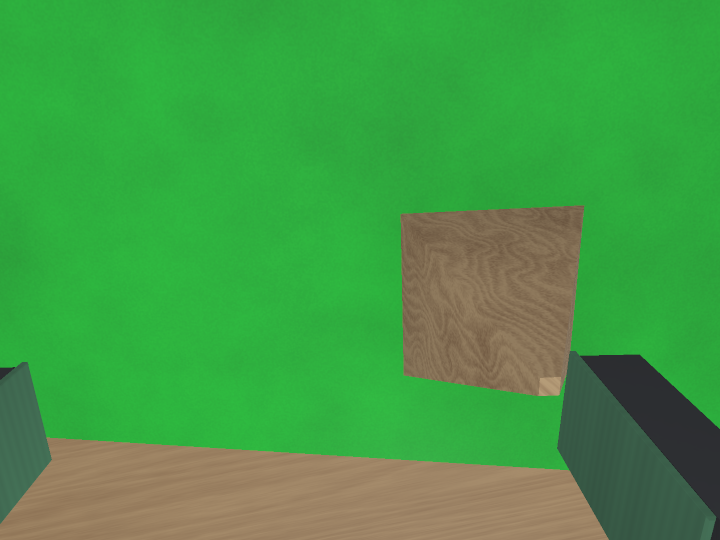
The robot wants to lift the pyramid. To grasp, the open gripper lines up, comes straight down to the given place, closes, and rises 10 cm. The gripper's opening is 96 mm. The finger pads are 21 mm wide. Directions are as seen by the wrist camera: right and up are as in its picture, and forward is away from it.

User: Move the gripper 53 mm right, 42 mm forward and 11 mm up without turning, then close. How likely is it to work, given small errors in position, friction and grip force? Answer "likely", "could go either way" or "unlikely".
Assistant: could go either way

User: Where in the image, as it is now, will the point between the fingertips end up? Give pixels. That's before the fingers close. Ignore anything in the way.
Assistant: [523, 324]

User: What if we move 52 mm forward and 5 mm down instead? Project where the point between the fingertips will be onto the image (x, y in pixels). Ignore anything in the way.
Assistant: [322, 375]

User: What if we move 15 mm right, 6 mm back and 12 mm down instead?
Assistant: [384, 485]
